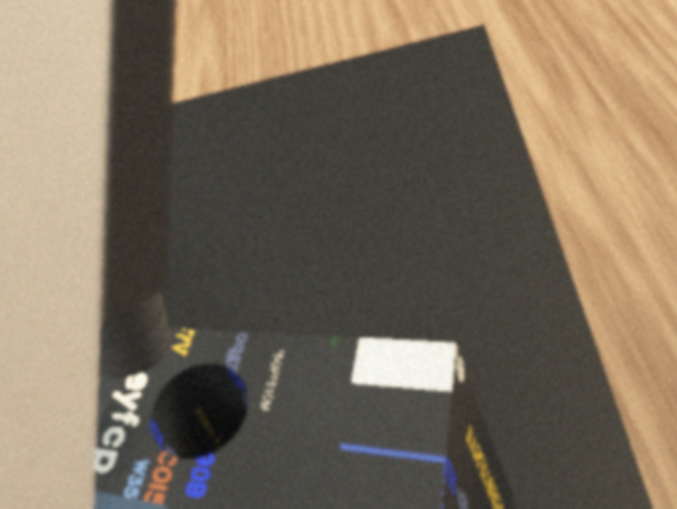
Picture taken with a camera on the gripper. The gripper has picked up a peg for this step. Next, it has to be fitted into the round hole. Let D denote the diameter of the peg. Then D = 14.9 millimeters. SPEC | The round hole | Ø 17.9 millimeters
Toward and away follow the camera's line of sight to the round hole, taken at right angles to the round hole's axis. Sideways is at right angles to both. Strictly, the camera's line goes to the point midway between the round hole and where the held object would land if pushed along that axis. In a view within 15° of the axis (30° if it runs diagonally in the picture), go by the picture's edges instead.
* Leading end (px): (128, 352)
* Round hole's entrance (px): (198, 408)
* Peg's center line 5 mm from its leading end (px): (122, 329)
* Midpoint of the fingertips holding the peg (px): (73, 12)
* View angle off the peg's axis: 47.1 deg
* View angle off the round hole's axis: 41.5 deg
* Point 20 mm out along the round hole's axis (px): (151, 330)
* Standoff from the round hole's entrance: 13.0 mm
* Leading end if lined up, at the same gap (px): (168, 359)
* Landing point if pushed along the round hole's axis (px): (158, 400)

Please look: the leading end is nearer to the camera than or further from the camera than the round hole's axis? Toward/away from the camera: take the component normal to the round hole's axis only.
Further

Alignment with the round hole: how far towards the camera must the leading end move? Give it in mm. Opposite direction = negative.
6.5

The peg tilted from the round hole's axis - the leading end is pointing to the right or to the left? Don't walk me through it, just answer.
Left

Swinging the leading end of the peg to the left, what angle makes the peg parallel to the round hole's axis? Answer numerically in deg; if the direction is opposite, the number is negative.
-14.1
